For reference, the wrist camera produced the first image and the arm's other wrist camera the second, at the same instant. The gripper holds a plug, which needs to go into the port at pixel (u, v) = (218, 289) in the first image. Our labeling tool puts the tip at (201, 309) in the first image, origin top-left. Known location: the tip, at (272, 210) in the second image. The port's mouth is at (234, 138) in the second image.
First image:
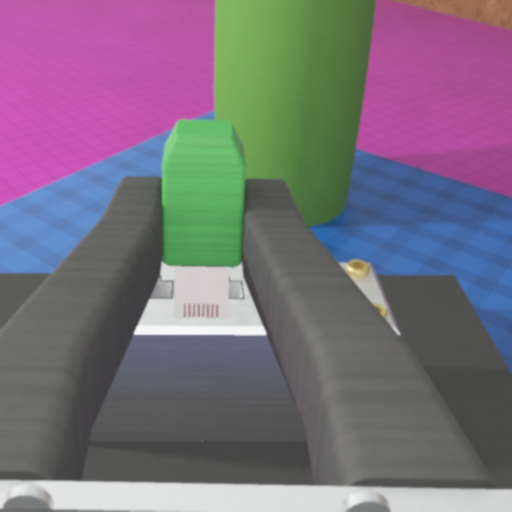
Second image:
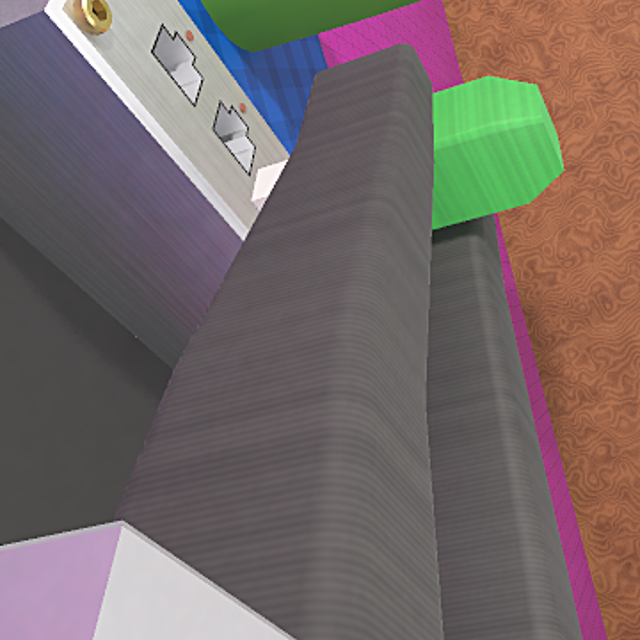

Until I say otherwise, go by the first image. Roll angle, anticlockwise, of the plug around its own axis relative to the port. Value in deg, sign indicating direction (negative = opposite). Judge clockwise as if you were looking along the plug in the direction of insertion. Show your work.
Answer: Across its tip, its midline runs from (174, 308) to (227, 309)
Matched to the port, that would run from (174, 309) to (227, 309)
So it's rolled about 1° clockwise
So: -1

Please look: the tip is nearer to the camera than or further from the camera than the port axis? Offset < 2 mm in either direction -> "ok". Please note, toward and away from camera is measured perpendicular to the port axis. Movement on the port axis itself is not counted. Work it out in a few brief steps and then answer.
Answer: The first image: tip at (201, 309), port at (218, 289)
The second image: tip at (272, 210), port at (234, 138)
Let g be the gap along the axis, d the offset away from the first image's camera, and s the offset to the right in the first image
s ≈ -4.2 mm
In the first image it looks -4.4 mm out along the axis: 0.8 g + 0.59 d + 0.01 s = -4.4
In the second image it looks 12.1 mm across the axis (down is positive): -0.57 d + 0.82 s = 12.1
Solving: g = 14.7 mm, d = -27.3 mm
So: Nearer

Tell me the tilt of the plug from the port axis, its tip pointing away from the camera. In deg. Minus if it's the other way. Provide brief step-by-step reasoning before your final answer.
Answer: Tip at (201, 309)
30 mm back along its center line: (203, 190)
If it were straight, that would be at (203, 190)
The difference has a component of 0.0 px nearer to the camera
At about 2.34 px/mm, that's 0.0 / 2.34 = 0.0 mm
Its back end leans asin(0.0 / 30) = 0° that way
So: 0
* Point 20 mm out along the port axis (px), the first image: (220, 225)
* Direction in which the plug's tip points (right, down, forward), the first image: [-0.02, 0.91, 0.41]
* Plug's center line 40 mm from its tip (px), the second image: (523, 135)
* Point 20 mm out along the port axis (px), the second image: (331, 107)
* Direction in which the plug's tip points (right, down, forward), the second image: [-0.92, 0.29, 0.26]
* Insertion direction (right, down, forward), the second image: [-0.92, 0.29, 0.26]
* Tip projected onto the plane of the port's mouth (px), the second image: (189, 234)
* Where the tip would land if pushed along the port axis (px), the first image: (200, 361)
